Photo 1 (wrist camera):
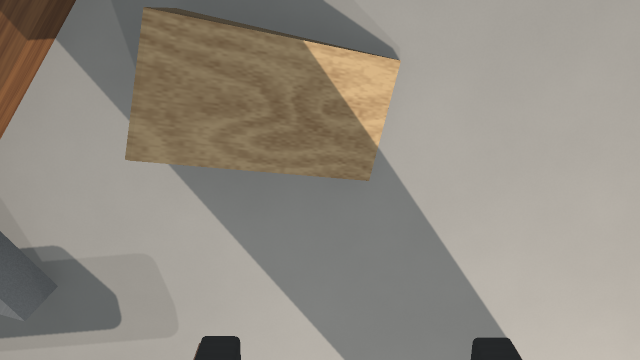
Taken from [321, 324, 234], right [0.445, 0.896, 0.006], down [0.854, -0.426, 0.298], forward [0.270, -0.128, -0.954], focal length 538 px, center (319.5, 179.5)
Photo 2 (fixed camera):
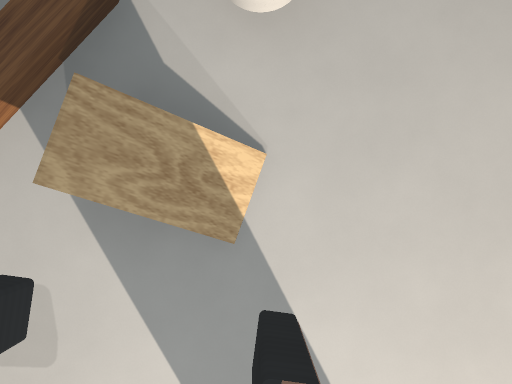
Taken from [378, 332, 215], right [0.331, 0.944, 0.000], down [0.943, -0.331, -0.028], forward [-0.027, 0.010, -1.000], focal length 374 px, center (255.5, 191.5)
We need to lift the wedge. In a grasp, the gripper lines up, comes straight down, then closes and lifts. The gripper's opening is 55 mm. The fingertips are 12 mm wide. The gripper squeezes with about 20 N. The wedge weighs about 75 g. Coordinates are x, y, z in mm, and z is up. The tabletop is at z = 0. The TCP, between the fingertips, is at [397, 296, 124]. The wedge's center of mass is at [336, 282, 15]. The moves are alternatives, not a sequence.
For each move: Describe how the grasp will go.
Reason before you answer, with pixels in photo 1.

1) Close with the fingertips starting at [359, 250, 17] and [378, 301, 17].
Open fingertips: [199, 178] and [328, 164]
Their height above the table: 17 mm
Way in: clear.
The fingers overlap it by 10 mm from their tips.
They meet a corner or a slope.
That's too steep for friction to hold.
Answer: It slips out of the fingers as they lift.

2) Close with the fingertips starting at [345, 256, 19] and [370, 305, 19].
Open fingertips: [194, 143] and [328, 144]
Their height above the table: 19 mm
Way in: a finger hits the wedge at [158, 140].
Answer: A finger hits the wedge on the way in.
